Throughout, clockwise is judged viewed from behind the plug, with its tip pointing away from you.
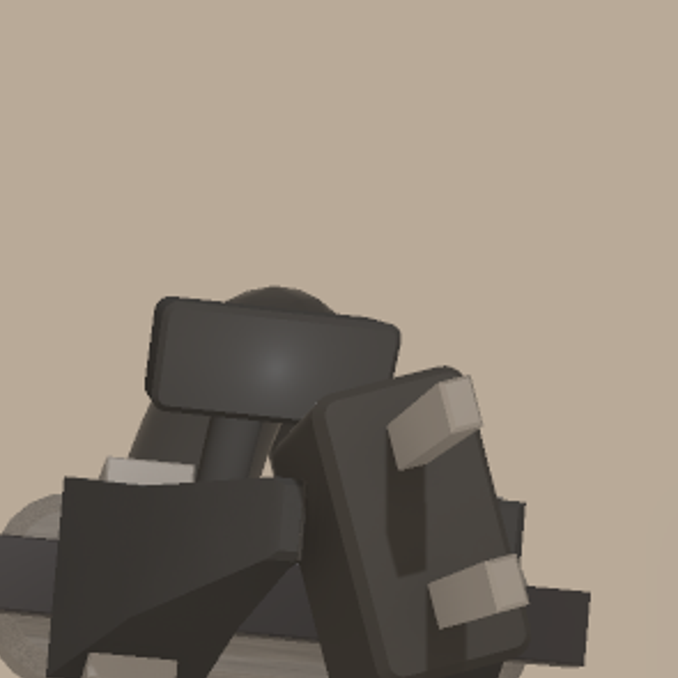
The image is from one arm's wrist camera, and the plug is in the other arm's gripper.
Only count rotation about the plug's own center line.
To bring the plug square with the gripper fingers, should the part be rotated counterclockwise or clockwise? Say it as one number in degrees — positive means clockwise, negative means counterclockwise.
-20
